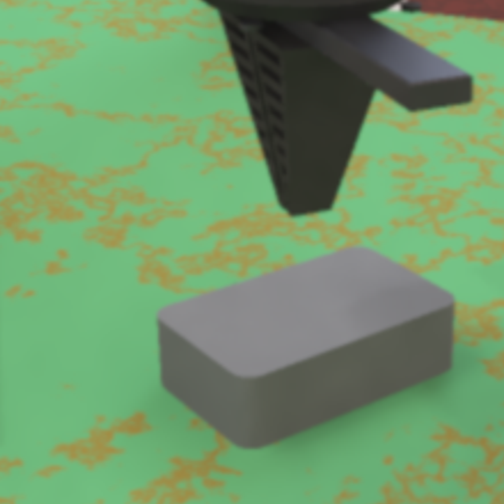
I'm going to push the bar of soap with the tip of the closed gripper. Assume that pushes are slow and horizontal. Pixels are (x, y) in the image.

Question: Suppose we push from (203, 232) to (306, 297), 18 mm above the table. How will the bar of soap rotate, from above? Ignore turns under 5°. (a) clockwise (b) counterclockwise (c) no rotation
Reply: a
